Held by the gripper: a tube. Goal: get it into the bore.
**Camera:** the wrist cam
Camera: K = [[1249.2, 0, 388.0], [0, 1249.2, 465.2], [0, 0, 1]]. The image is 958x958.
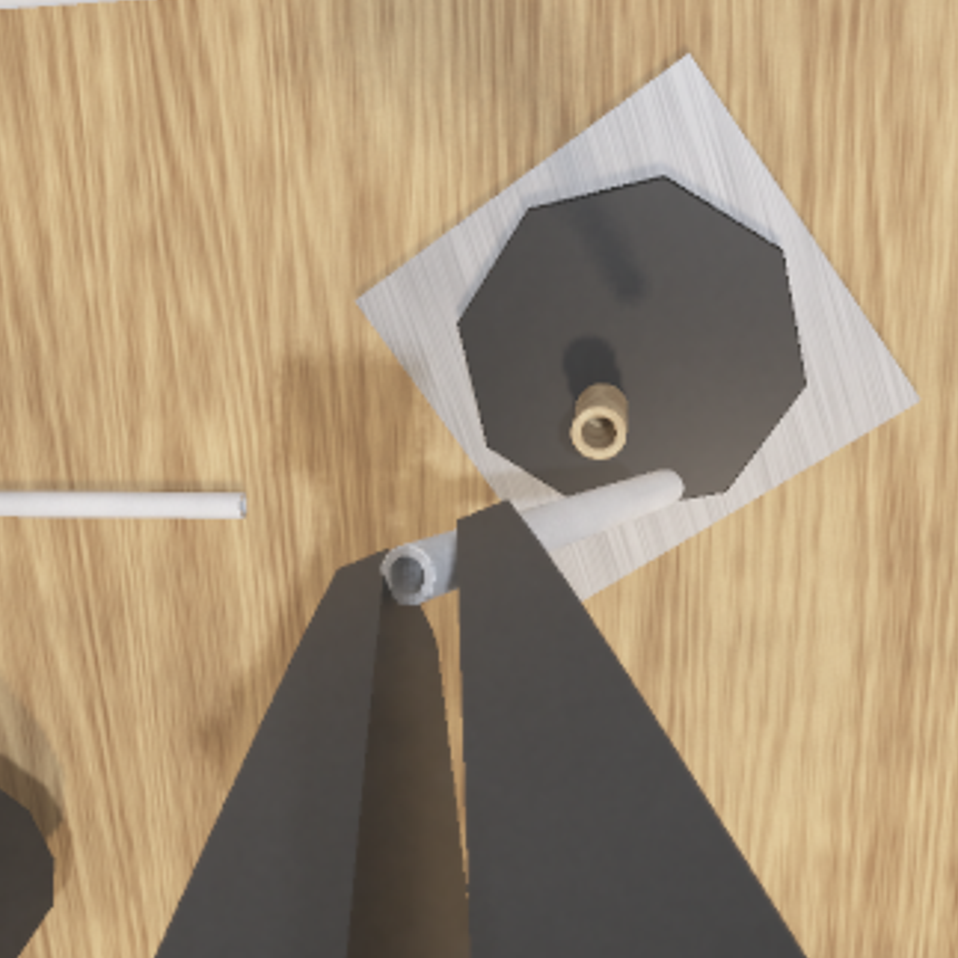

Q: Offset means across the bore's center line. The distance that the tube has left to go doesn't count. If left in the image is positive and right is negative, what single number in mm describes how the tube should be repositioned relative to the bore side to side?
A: +15 mm
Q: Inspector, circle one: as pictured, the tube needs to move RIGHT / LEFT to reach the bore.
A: Left
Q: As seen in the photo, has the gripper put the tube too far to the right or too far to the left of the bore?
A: It has put it too far to the right.
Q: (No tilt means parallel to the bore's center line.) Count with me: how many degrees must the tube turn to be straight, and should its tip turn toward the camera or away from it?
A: 12 degrees, toward the camera.
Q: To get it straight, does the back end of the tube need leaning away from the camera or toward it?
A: Away from the camera
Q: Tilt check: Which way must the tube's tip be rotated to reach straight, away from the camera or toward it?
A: The tip must be rotated 12° toward the camera.
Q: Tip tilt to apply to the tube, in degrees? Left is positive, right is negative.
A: +16°
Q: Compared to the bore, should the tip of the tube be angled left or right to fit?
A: Left.
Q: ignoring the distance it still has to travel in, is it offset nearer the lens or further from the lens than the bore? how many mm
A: further from the lens, 1 mm
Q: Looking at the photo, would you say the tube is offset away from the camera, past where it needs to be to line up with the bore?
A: Yes
